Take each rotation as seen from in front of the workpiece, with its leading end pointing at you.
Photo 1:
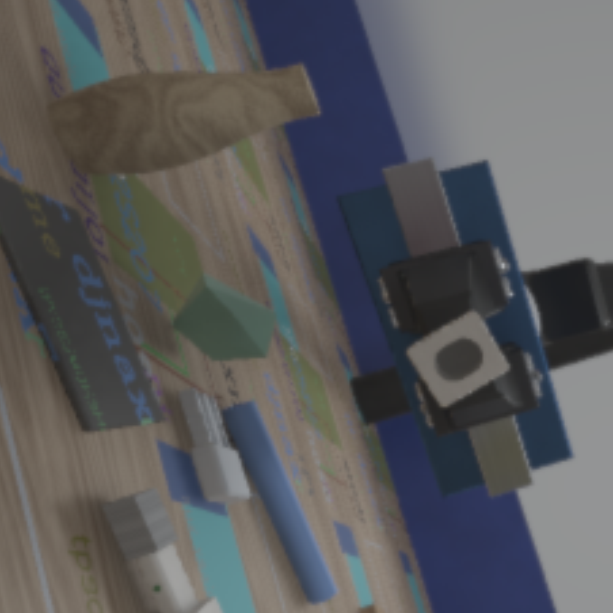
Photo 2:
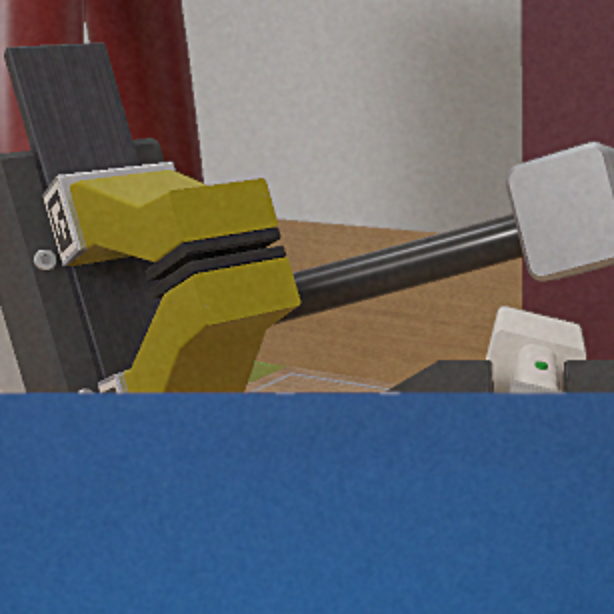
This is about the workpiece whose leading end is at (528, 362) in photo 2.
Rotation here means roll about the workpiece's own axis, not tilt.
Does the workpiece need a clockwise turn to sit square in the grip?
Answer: yes
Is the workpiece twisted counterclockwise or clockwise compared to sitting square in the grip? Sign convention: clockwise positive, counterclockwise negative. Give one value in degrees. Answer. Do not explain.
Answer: -14
